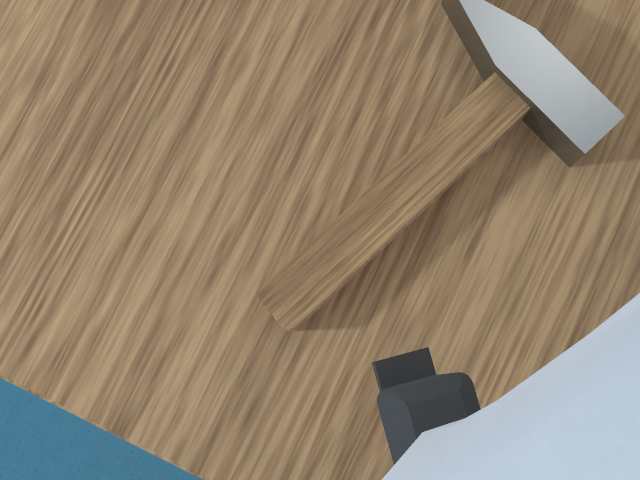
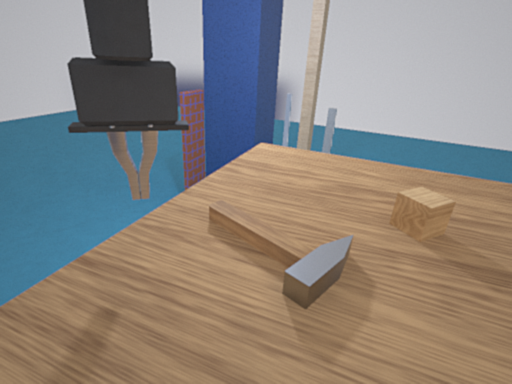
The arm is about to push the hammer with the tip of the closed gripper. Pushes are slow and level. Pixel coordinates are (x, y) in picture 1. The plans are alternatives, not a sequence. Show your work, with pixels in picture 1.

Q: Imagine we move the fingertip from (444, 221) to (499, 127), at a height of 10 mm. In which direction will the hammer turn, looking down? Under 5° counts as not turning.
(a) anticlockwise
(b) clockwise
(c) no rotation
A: Center of mass: (521, 92)
Looking along the push, its line passes 1 mm left of the center of mass.
The fingertip meets that side 74° from head-on, so it slides along it, and the force ends up left of the center of mass.
That turns it clockwise.
Answer: b

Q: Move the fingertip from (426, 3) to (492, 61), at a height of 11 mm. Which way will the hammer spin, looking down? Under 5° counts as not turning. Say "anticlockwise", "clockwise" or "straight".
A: Center of mass: (521, 92)
Looking along the push, its line passes 3 mm left of the center of mass.
The fingertip meets that side 70° from head-on, so it slides along it, and the force ends up left of the center of mass.
That turns it clockwise.
Answer: clockwise

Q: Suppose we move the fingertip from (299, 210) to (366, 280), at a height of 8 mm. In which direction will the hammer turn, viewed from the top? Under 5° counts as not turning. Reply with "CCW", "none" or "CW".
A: Center of mass: (521, 92)
Looking along the push, its line passes 120 mm right of the center of mass.
Pushing on the right turns it counterclockwise.
Answer: CCW

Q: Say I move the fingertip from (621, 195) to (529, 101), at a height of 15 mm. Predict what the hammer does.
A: Center of mass: (521, 92)
Looking along the push, its line passes 1 mm left of the center of mass.
That leaves almost no lever to turn it.
Answer: It slides along with almost no turn.
